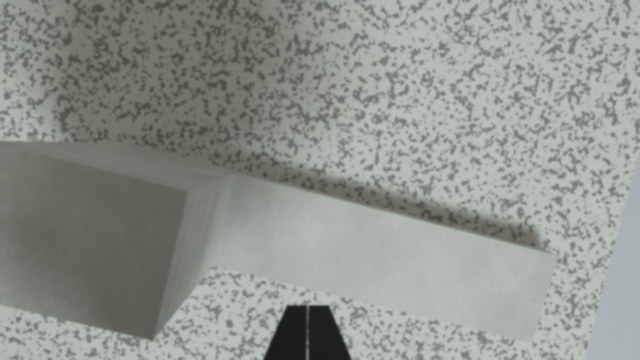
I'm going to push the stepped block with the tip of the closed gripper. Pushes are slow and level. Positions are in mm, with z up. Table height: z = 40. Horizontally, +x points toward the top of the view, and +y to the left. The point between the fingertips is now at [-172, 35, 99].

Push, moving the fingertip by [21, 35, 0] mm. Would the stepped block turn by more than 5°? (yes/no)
no
